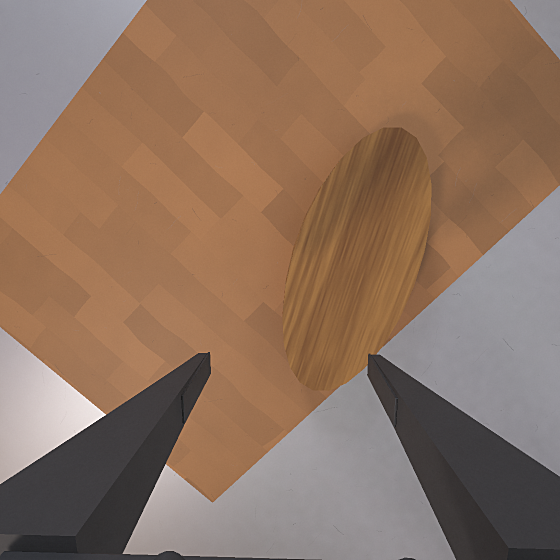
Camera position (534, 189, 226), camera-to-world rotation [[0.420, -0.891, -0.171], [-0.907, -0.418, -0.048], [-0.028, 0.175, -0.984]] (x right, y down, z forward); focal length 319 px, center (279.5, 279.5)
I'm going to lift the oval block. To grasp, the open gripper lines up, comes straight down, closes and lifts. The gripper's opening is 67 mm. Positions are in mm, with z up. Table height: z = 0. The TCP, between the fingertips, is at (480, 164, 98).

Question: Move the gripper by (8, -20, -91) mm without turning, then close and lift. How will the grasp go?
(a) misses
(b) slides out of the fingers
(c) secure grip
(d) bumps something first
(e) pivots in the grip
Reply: d

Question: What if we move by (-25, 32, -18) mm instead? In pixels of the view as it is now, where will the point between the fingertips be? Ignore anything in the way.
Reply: (208, 364)

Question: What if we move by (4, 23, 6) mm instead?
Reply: (241, 337)

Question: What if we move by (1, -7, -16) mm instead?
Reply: (303, 354)

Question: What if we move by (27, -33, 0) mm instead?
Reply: (388, 341)
